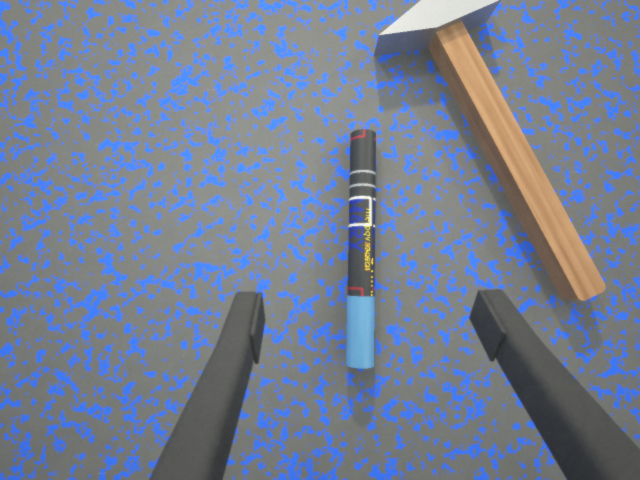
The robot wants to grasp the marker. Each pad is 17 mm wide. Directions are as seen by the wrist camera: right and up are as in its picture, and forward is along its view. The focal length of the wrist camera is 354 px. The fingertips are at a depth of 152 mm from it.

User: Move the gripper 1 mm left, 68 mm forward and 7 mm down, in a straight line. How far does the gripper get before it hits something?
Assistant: About 62 mm

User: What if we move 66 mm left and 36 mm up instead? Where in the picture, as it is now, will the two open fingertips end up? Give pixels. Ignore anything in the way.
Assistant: (109, 220) and (319, 219)

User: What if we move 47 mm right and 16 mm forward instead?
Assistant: (369, 299) and (558, 297)
